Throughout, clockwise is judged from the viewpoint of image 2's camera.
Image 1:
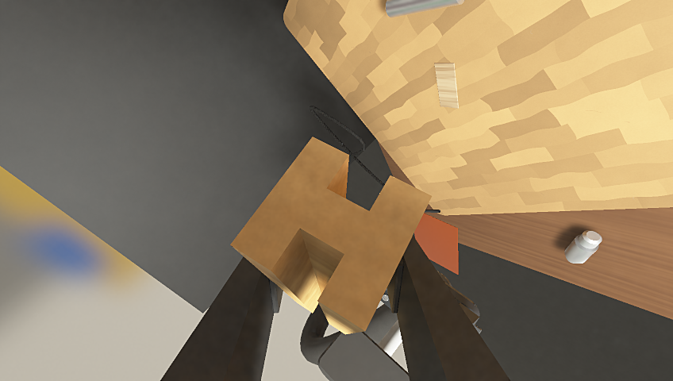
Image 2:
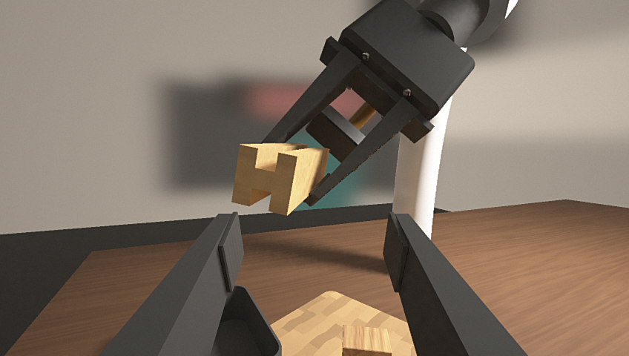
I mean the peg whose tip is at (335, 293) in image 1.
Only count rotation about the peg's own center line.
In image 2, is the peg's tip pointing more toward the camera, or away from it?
Toward

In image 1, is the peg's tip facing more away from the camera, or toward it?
Away

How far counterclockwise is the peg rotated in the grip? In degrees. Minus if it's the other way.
31
